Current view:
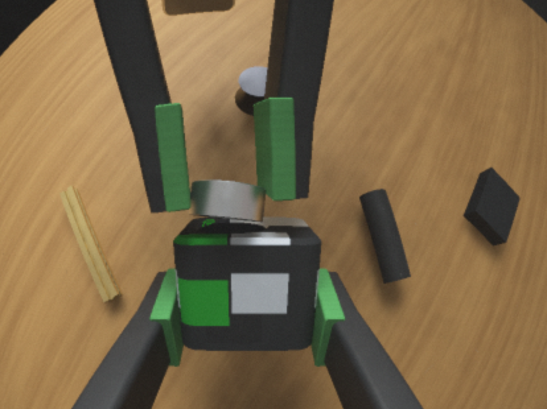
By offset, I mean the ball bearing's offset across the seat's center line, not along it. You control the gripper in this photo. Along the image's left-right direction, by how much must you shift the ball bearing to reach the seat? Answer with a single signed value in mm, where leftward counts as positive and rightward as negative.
-2.3 mm
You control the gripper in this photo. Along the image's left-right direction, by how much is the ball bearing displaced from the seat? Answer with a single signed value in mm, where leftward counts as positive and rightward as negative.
+2.3 mm
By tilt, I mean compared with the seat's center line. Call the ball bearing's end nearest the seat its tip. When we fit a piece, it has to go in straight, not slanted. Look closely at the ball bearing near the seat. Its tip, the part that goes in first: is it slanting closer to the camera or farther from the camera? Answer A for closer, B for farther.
A
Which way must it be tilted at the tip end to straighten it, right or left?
right
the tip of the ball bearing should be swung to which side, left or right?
right
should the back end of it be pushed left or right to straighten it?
left
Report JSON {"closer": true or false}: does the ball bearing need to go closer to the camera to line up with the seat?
{"closer": false}
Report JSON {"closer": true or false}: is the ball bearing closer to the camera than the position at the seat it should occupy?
{"closer": true}
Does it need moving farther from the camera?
Yes.
